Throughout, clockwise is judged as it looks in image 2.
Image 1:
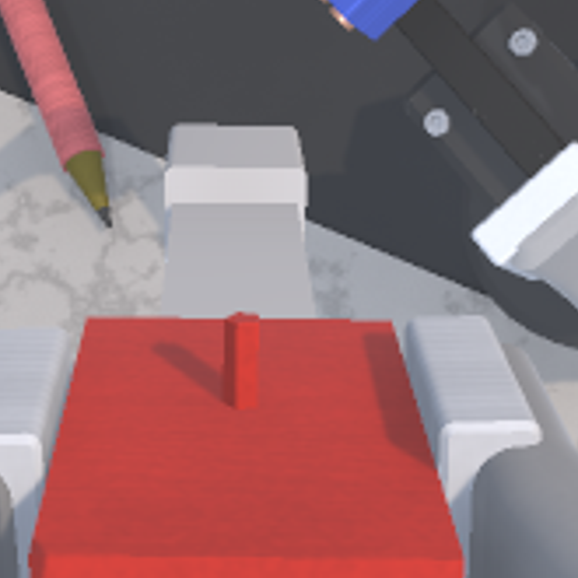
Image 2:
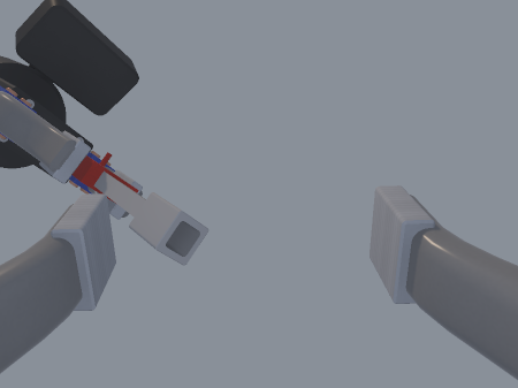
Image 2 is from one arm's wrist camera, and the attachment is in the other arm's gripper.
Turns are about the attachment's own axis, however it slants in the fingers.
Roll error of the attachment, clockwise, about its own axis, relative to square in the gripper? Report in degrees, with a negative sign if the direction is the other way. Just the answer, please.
-2
